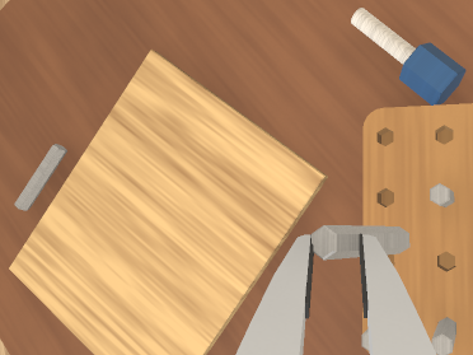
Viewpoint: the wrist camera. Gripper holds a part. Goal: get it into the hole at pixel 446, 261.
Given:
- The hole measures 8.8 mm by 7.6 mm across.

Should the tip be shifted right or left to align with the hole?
Right

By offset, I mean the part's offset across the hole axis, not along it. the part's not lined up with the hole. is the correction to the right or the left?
to the right

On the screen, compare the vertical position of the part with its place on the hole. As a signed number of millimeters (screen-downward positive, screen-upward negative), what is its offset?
-12 mm

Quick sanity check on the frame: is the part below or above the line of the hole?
Above

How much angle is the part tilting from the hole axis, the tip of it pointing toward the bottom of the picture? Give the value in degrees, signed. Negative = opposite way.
1
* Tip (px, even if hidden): (399, 240)
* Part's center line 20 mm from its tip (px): (367, 241)
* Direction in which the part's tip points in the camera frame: [0.53, 0.12, 0.84]
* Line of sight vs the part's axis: 26°
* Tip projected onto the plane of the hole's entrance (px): (422, 233)
